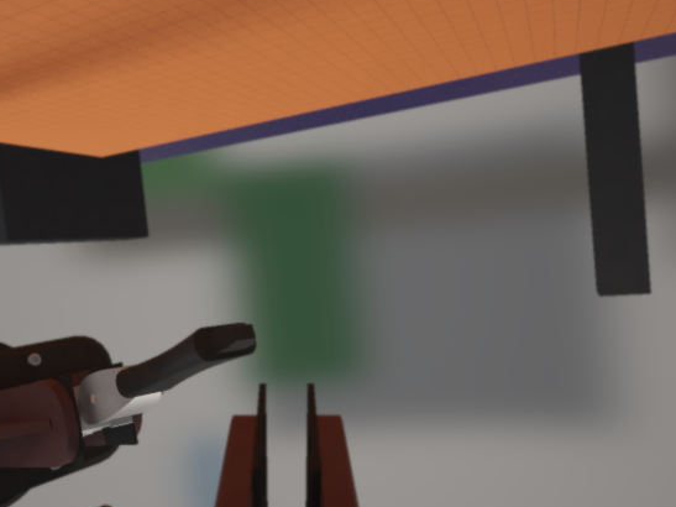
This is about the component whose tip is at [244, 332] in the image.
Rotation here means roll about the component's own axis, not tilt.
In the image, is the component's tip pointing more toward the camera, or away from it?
toward
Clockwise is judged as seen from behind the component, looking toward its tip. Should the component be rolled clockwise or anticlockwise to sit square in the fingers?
clockwise
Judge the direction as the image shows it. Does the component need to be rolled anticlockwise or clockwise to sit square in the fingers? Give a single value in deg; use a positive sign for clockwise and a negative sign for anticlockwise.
-4
